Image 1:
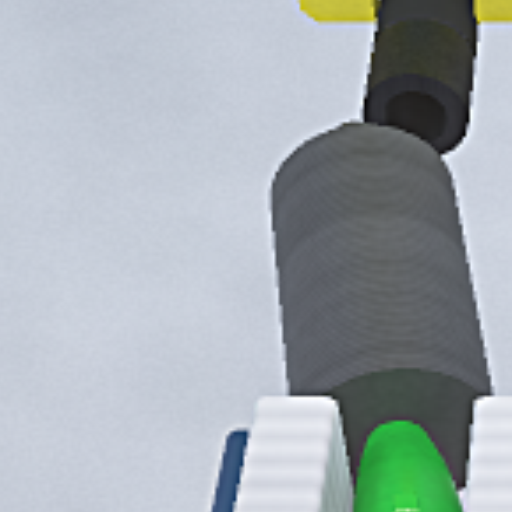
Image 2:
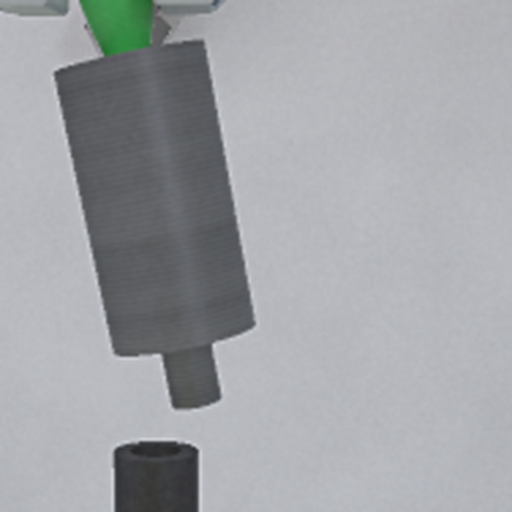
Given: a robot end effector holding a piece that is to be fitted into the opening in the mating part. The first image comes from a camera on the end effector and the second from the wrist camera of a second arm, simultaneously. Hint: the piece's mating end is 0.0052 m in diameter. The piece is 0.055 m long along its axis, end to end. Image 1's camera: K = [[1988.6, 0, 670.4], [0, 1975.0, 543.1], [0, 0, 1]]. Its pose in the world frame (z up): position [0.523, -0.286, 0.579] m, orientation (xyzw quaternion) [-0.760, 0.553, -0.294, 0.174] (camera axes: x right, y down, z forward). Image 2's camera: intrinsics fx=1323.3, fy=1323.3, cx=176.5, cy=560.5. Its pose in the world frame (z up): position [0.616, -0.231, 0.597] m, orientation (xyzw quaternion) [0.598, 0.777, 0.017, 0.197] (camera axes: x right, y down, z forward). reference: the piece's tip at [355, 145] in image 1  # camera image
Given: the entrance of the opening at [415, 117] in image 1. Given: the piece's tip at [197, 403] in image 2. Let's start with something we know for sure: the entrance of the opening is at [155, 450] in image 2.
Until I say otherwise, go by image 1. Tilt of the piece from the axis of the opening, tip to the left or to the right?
left

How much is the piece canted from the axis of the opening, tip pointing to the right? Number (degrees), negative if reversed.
-11

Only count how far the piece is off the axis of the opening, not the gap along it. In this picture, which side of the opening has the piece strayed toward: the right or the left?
It has strayed toward the left.

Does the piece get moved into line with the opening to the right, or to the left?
right

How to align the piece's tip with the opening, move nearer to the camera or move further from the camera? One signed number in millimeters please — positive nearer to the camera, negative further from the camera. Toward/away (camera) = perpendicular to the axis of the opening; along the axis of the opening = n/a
-0.2
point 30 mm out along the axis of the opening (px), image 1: [381, 370]
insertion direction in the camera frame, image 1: [0.00, -0.76, 0.65]
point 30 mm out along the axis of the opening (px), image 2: [151, 145]
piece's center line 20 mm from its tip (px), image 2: [157, 202]
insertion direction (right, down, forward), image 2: [0.01, 0.95, 0.32]
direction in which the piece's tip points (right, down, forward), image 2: [0.20, 0.93, 0.30]
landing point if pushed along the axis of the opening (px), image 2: [197, 453]
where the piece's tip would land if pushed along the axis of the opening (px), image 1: [362, 106]

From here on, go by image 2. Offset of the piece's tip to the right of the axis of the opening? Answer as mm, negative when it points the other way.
4.3

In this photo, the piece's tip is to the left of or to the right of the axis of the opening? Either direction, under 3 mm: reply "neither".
right
